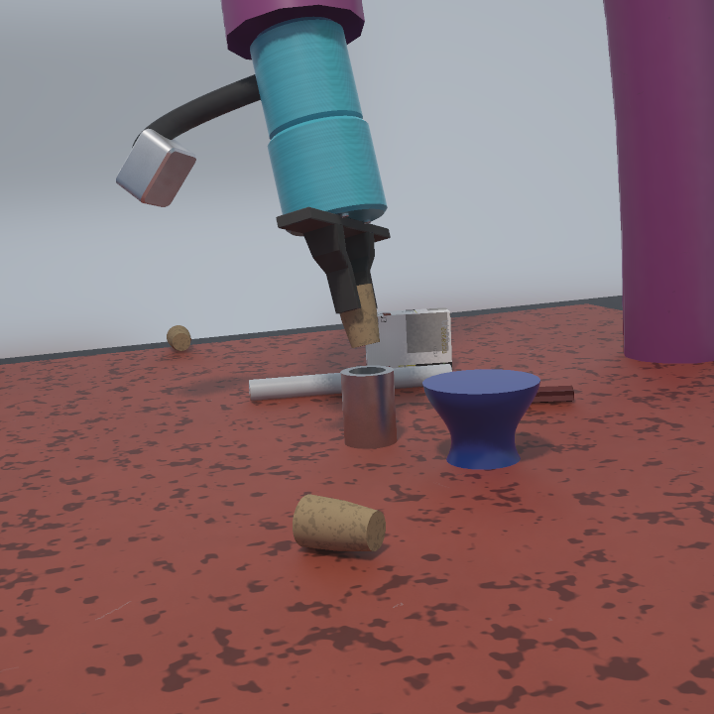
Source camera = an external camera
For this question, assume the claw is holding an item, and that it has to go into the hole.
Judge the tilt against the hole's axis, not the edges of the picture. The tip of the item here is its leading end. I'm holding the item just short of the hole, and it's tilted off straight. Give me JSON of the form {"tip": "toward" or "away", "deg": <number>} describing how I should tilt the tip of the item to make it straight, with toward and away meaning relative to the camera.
{"tip": "away", "deg": 10}
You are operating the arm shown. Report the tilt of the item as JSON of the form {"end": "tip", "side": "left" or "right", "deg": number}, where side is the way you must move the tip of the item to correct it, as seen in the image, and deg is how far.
{"end": "tip", "side": "left", "deg": 10}
